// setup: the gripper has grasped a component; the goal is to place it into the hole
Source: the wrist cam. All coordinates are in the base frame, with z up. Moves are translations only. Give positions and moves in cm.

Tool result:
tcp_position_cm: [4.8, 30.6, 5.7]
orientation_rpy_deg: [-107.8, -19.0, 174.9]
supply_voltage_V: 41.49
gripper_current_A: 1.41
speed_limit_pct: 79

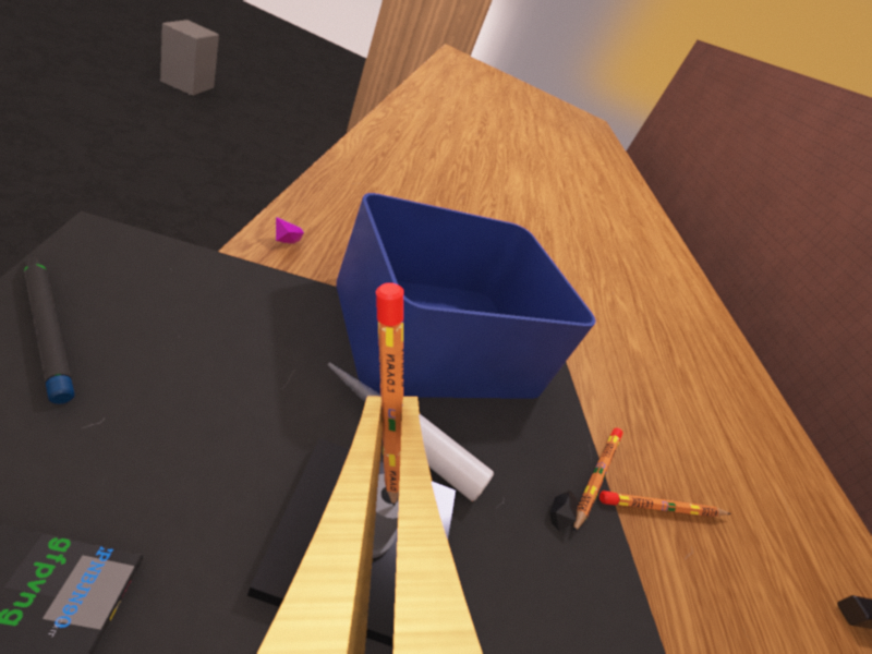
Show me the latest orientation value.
[-107.8, -19.0, 174.9]

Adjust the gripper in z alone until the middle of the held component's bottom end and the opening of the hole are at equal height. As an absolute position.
[4.8, 30.6, 5.7]
